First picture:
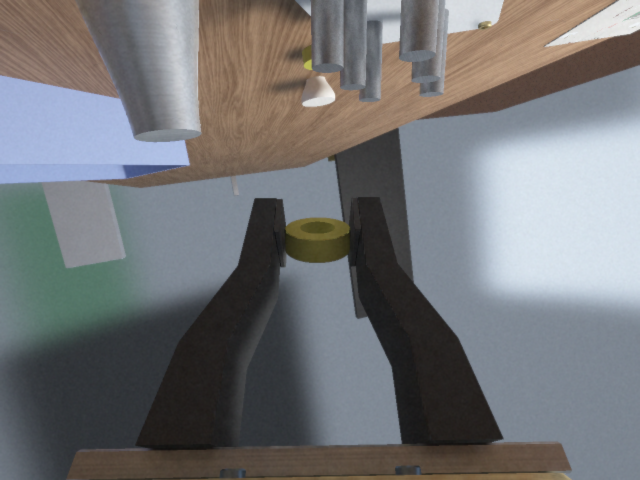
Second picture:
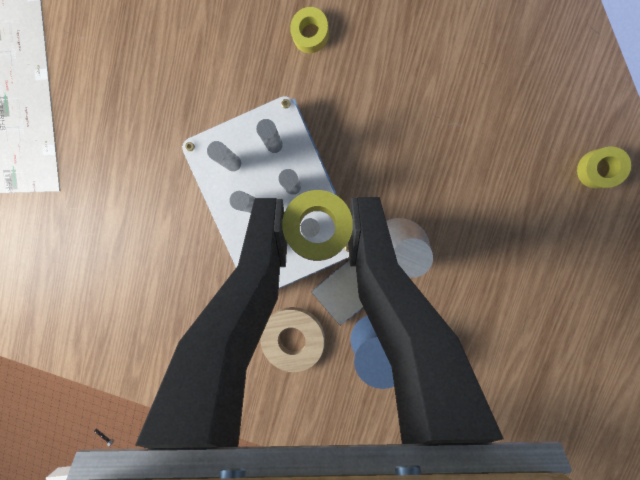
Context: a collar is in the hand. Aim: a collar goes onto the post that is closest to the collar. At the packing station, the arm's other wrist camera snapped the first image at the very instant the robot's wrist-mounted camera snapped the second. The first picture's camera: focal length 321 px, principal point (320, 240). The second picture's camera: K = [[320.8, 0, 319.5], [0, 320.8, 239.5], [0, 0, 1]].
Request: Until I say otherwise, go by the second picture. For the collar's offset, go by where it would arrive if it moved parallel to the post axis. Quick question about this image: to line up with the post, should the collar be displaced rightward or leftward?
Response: It should be displaced leftward.

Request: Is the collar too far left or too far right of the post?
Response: right

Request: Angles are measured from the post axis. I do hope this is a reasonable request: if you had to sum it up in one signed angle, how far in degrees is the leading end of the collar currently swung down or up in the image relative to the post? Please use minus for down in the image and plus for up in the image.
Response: -9°

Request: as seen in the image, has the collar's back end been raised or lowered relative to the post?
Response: it's been raised.

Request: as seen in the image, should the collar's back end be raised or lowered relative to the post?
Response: it should be lowered.
